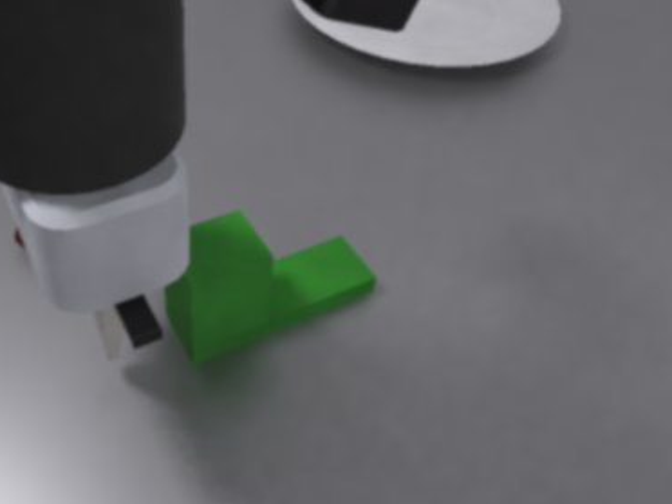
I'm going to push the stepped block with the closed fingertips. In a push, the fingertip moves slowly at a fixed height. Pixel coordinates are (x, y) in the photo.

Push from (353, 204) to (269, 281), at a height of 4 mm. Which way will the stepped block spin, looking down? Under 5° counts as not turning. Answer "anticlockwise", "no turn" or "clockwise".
clockwise
